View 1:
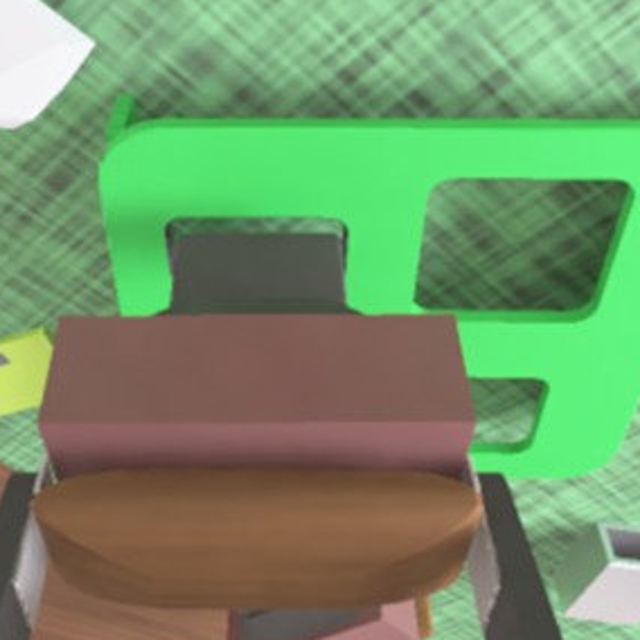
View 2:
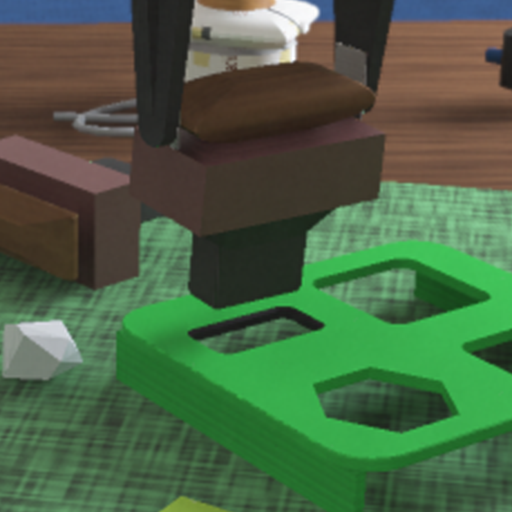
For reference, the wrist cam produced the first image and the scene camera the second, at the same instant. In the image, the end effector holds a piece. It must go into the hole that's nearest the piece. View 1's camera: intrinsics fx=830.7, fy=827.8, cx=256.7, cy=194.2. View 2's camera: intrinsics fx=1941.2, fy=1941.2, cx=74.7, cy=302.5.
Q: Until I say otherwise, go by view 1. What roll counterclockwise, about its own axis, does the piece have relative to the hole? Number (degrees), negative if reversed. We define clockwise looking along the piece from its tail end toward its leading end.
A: 0
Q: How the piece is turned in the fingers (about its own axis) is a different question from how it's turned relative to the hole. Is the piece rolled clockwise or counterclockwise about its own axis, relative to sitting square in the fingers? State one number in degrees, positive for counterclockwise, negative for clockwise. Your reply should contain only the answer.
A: 1
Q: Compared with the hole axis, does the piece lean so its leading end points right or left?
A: left
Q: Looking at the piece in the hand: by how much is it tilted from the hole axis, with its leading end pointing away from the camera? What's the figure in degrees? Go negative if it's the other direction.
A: -3
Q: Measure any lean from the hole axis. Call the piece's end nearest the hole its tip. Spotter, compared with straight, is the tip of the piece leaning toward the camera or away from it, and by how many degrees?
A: Toward the camera, 3°
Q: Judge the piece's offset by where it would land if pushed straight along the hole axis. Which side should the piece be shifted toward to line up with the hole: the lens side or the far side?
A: the far side
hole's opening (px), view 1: [256, 253]
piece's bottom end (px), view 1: [259, 255]
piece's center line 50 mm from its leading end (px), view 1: [257, 514]
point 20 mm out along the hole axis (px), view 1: [253, 328]
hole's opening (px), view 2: [256, 329]
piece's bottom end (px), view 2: [244, 291]
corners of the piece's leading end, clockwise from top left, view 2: [188, 293], [271, 274], [299, 290], [215, 310]
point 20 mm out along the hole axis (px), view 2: [259, 258]
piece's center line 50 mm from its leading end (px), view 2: [262, 113]
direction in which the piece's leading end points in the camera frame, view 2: [-0.06, 0.91, 0.42]
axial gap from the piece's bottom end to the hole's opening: 0.0081 m
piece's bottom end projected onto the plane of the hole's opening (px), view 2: [243, 320]
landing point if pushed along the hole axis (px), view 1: [260, 227]
